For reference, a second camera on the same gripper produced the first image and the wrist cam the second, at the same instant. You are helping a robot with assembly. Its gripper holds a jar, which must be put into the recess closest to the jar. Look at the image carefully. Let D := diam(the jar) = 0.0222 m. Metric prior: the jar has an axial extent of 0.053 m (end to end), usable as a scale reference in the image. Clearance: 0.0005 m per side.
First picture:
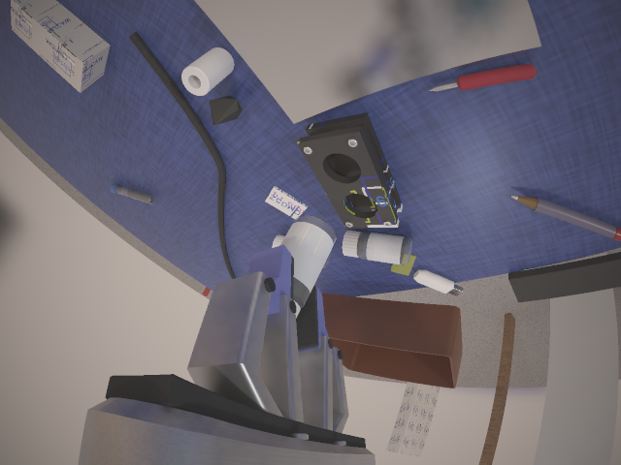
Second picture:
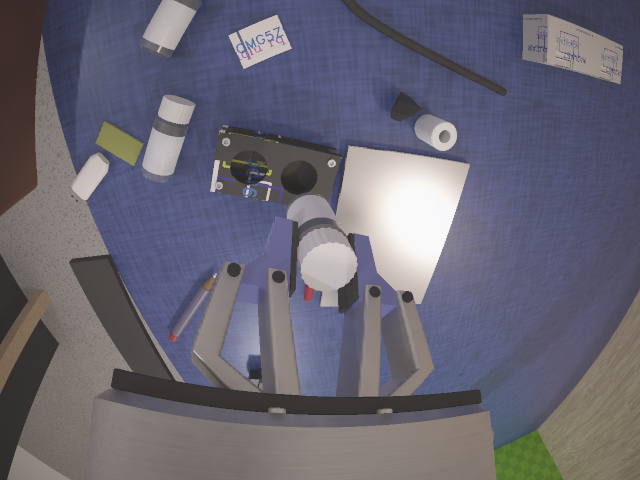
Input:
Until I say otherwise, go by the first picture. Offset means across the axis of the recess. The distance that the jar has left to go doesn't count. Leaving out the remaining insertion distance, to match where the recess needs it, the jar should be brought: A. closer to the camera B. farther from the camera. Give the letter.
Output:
B
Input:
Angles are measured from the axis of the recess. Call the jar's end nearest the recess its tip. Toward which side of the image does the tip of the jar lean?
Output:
Right
